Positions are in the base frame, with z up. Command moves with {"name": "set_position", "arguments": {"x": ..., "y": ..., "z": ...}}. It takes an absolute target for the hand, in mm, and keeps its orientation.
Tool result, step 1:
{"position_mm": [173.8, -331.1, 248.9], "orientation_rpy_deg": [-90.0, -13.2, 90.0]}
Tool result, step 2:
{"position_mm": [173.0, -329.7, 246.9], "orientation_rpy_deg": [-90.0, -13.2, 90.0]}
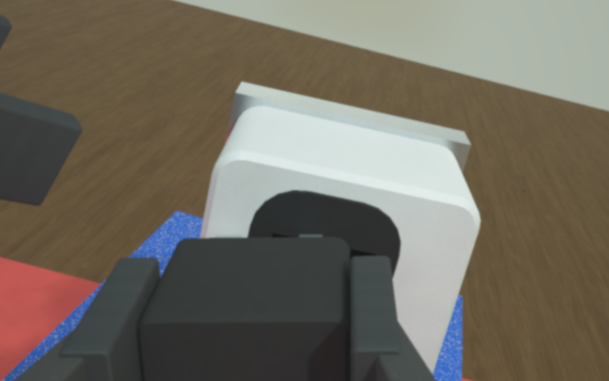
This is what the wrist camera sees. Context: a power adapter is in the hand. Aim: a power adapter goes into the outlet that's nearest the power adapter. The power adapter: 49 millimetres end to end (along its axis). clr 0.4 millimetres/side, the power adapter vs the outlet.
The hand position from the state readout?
[173.0, -329.7, 246.9]
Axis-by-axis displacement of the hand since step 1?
[-0.8, 1.4, -2.0]
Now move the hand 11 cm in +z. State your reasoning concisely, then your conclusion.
Now at [173.0, -329.7, 246.9]
Move by [0.0, 0.0, 110.0]
x: 173.0 + 0.0 = 173.0
y: -329.7 + 0.0 = -329.7
z: 246.9 + 110.0 = 356.9
So: {"name": "set_position", "arguments": {"x": 173.0, "y": -329.7, "z": 356.9}}
